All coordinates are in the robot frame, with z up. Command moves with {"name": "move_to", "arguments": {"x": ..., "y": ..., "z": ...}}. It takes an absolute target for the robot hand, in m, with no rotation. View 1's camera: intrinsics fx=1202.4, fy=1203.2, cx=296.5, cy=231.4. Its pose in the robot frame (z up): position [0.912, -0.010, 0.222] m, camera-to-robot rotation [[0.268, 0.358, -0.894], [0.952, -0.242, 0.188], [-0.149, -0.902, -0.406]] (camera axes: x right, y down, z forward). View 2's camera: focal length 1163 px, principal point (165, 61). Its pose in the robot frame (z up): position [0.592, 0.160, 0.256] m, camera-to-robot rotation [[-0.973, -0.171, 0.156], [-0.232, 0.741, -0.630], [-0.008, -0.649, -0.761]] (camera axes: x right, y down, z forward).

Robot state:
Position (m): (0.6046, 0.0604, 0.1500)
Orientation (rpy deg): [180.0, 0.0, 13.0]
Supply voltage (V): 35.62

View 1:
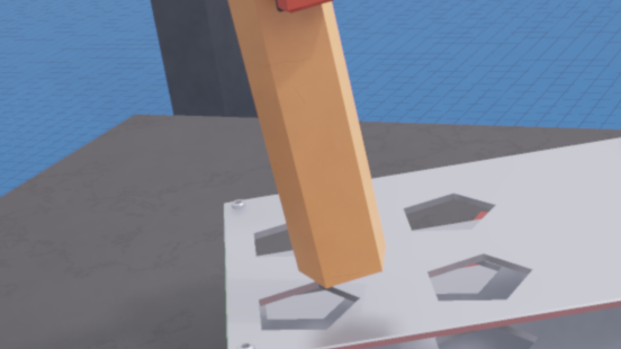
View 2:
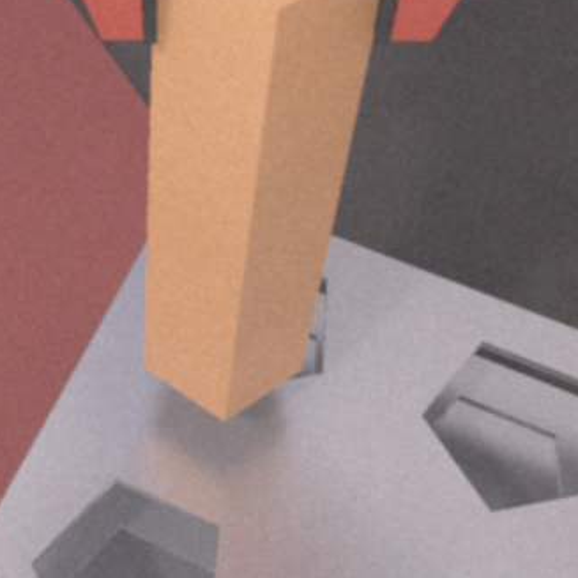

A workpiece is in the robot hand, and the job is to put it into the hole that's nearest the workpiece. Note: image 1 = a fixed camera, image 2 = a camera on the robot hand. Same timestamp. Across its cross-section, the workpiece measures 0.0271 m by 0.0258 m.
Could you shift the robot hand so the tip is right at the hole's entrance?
{"name": "move_to", "arguments": {"x": 0.6009, "y": 0.0471, "z": 0.1377}}
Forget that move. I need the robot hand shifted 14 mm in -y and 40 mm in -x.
{"name": "move_to", "arguments": {"x": 0.5646, "y": 0.0464, "z": 0.1500}}
